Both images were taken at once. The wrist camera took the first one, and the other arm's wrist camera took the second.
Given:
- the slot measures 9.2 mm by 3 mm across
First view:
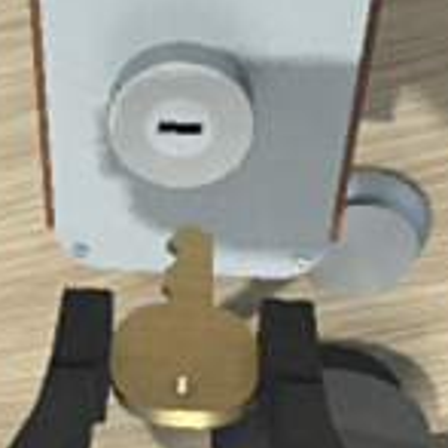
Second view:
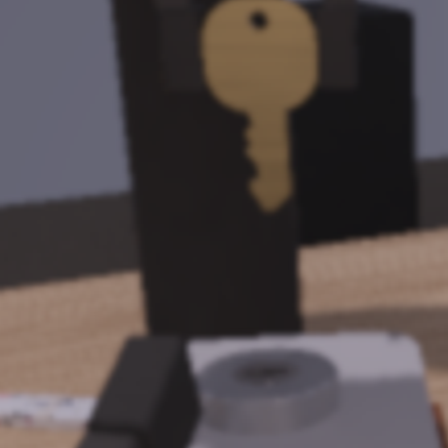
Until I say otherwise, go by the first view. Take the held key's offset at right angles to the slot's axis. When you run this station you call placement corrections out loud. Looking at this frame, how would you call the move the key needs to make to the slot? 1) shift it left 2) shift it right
1
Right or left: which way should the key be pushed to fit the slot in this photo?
It should be pushed to the left.
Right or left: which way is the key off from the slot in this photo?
It's off to the right.
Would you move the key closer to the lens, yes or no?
No
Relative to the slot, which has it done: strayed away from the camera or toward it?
toward
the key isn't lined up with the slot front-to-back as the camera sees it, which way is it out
forward, toward the camera
